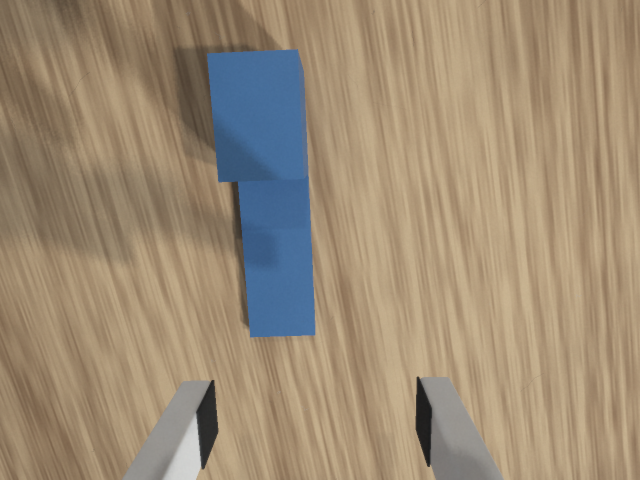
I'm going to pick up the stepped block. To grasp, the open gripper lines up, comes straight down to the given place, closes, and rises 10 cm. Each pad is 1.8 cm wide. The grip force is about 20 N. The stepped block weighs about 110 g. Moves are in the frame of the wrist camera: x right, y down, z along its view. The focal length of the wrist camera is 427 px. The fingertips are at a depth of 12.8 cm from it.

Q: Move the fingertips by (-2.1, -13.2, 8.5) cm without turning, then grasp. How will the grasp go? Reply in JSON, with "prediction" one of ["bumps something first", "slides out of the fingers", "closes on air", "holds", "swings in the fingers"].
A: {"prediction": "holds"}

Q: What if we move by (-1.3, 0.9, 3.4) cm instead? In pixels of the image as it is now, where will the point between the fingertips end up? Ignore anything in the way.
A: (282, 394)

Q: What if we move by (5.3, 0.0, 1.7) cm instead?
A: (473, 385)
